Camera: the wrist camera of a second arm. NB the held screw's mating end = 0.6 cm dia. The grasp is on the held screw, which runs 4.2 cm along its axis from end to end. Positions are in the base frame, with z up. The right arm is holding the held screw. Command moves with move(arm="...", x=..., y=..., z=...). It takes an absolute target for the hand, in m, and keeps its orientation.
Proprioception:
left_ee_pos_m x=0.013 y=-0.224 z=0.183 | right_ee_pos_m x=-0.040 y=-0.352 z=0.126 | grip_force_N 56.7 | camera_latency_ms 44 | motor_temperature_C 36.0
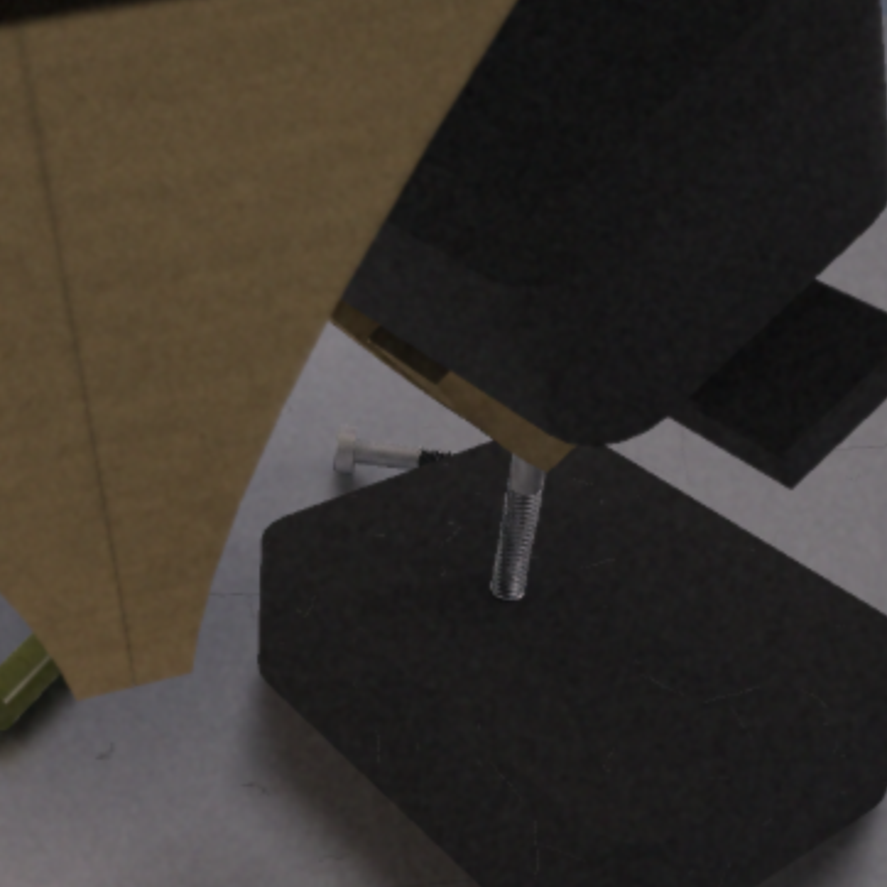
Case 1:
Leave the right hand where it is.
move(arm="right", x=-0.040, y=-0.352, z=0.126)
